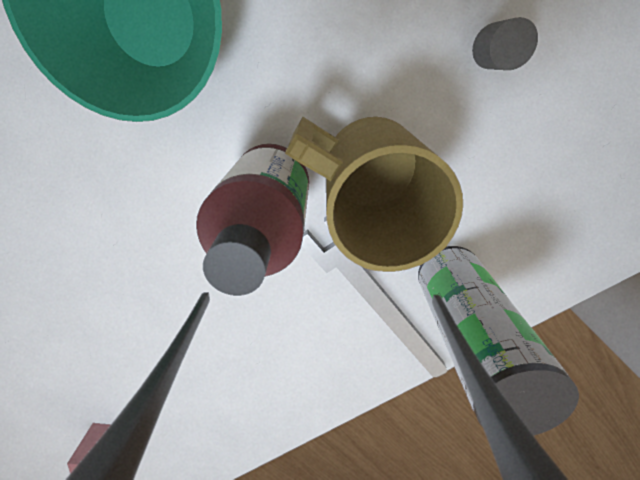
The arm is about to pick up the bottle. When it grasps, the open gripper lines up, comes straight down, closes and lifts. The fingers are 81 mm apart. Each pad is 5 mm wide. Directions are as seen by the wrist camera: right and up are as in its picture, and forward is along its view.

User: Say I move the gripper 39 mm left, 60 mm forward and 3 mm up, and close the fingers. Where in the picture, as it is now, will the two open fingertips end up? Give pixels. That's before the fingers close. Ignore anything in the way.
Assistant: (172, 273) and (324, 274)

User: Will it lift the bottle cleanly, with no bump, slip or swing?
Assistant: No.
